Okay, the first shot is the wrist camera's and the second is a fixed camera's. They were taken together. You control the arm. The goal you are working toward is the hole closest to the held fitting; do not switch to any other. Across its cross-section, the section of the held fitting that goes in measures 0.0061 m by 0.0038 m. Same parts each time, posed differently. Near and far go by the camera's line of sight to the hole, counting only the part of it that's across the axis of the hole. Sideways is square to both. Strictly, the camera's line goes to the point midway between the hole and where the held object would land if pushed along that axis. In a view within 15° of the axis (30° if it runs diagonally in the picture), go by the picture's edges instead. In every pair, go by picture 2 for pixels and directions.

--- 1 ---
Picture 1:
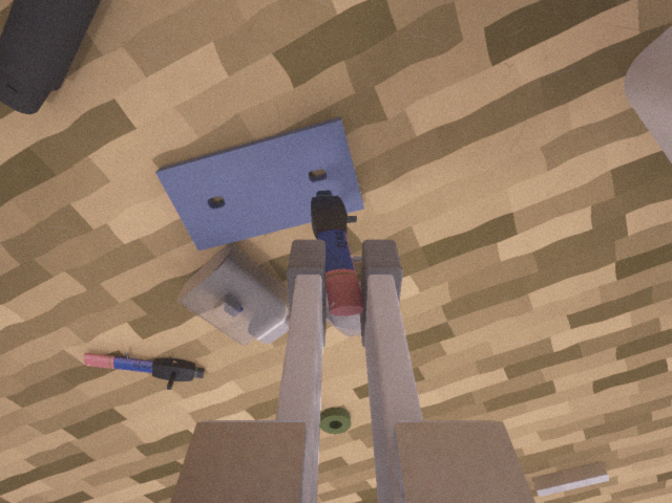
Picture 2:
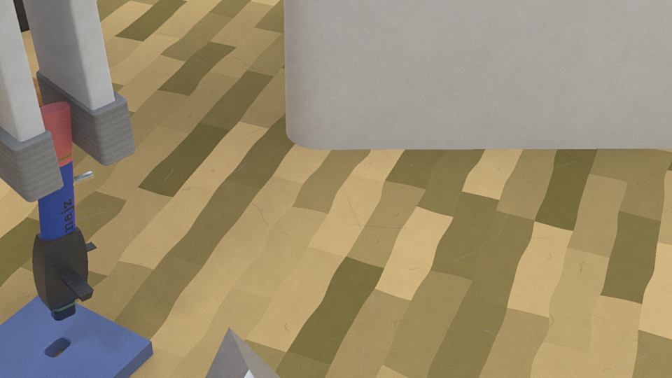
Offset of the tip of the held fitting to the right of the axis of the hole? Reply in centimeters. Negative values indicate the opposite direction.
+0.34

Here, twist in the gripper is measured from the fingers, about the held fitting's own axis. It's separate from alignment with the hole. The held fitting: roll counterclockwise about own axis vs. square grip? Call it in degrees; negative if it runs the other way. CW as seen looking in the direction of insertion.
-0.3

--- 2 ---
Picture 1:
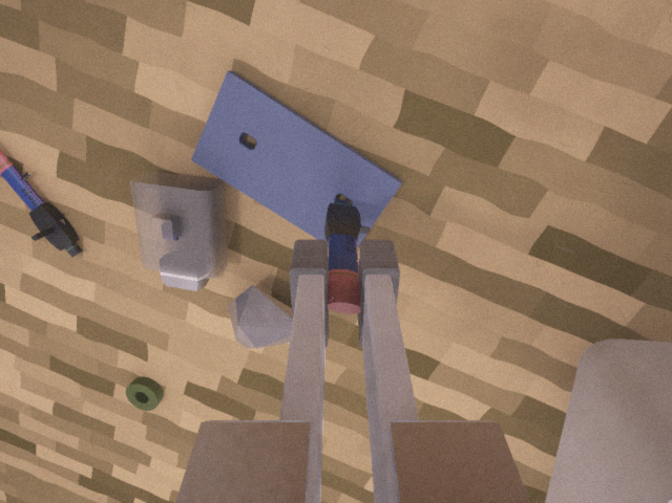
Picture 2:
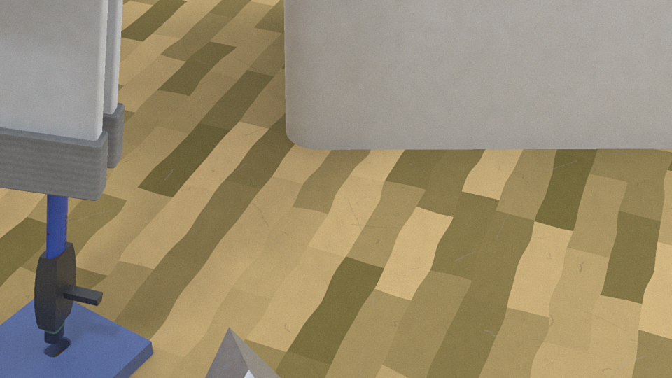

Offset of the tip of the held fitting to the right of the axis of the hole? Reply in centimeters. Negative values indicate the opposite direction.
-0.02

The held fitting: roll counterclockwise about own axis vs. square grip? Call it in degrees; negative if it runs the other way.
-9.4

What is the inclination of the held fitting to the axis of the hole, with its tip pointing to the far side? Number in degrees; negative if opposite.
-6.7

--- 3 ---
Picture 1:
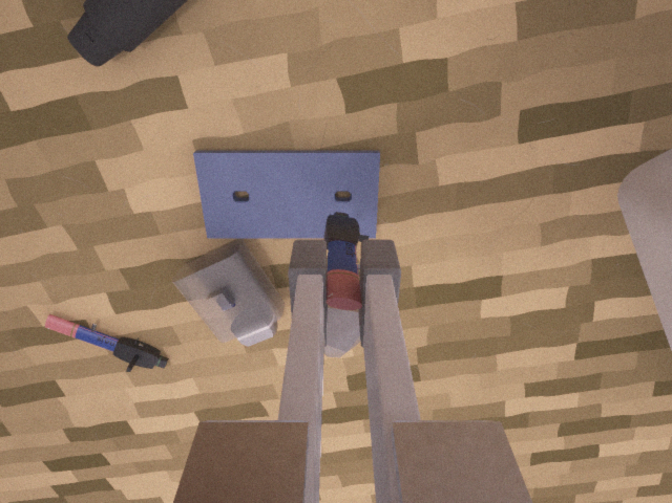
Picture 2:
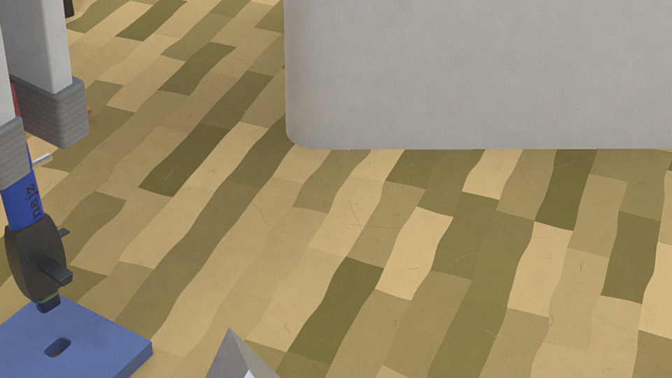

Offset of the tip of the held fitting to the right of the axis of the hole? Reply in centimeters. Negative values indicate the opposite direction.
+0.04

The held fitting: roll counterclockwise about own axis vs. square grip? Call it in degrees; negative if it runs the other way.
-9.0

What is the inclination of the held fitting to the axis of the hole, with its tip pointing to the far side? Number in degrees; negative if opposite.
-1.9

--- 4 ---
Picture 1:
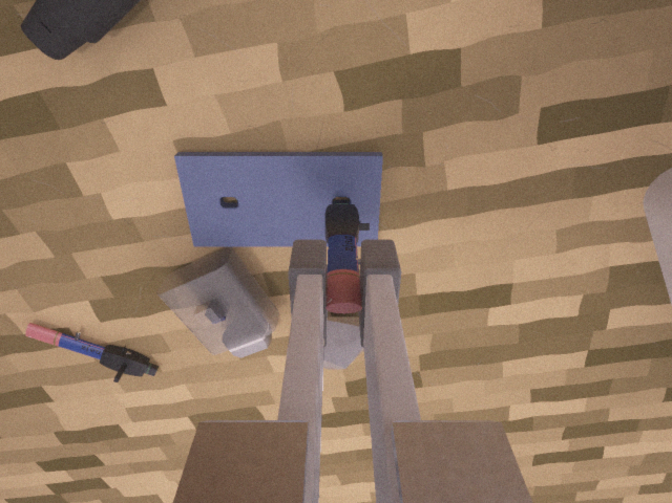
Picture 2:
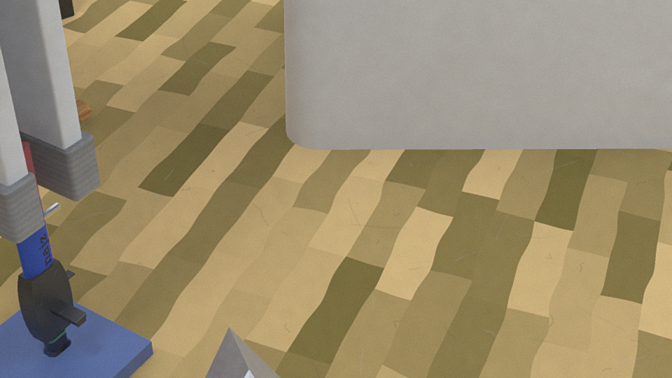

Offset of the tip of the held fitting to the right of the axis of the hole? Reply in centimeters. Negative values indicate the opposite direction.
0.00

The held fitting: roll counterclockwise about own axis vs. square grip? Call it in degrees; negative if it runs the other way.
0.0

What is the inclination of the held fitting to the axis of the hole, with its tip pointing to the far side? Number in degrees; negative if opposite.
0.0
